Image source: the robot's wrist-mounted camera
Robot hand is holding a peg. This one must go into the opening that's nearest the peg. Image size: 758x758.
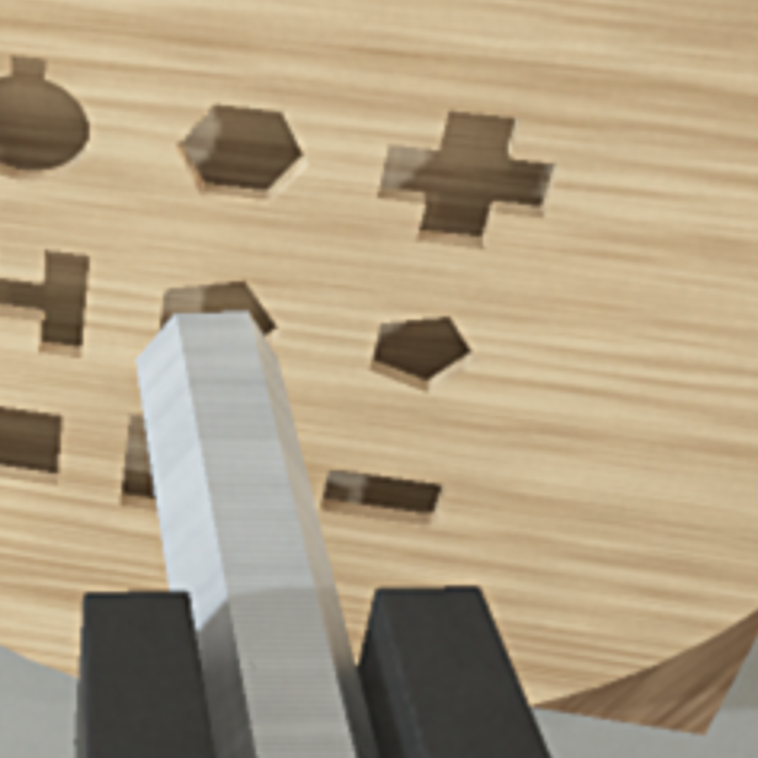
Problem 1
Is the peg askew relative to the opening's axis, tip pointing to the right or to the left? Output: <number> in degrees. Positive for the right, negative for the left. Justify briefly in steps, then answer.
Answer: Tip at (206, 355)
30 mm back along its center line: (263, 642)
If it were straight, that would be at (185, 639)
The difference has a component of 78.3 px to the right
At about 13.96 px/mm, that's 78.3 / 13.96 = 5.6 mm
Its back end leans asin(5.6 / 30) = 11° that way, so its tip points to the left
=> -11

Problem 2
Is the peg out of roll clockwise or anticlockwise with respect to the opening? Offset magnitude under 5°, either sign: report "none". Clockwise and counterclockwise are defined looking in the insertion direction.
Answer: none

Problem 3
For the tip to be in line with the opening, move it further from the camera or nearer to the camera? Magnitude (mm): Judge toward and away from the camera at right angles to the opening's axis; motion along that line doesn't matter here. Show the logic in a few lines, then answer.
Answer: Tip at (206, 355), opening at (242, 155)
Gap along the axis ≈ 34.8 mm
Pushed straight in, it lands at (222, 129)
Its miss has a component of 24.6 px nearer to the camera
Scale that way ≈ 7.55 px/mm
Offset = 24.6 / 7.55 = 3.3 mm
=> Further, 3.3 mm

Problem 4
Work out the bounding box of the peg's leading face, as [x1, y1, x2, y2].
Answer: [144, 312, 267, 395]
